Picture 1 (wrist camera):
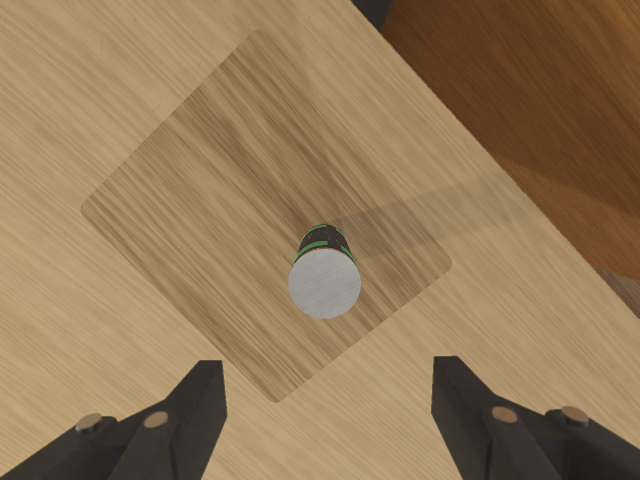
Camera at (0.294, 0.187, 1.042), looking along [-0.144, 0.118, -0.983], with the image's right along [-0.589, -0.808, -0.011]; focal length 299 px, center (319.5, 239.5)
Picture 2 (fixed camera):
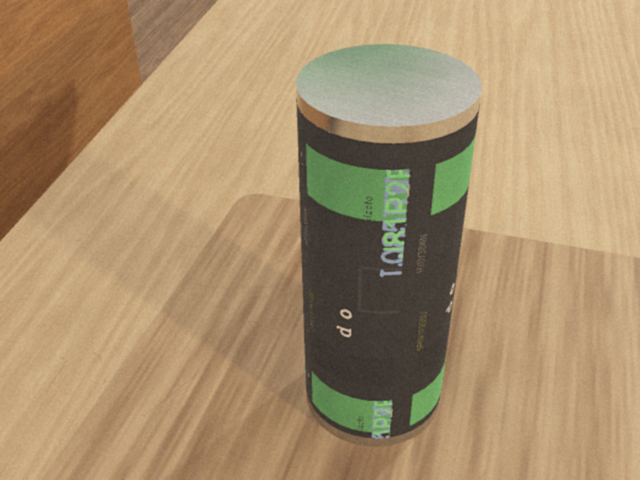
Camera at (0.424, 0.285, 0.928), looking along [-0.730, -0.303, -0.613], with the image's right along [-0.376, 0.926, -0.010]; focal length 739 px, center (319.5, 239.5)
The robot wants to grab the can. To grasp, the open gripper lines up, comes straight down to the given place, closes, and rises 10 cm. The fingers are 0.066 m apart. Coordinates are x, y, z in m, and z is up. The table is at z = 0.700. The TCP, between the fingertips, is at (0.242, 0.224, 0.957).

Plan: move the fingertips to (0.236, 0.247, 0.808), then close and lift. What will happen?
A finger hits the can on the way in.

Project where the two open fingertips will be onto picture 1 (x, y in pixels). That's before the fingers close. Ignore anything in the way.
(266, 286) and (346, 285)

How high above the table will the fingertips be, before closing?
0.108 m

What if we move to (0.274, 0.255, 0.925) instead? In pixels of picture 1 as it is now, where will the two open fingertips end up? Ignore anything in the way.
(143, 320) and (299, 317)

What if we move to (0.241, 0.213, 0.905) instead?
(277, 307) and (414, 304)

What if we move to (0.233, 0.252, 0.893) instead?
(232, 347) and (353, 345)

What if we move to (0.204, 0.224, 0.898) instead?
(305, 365) and (430, 363)
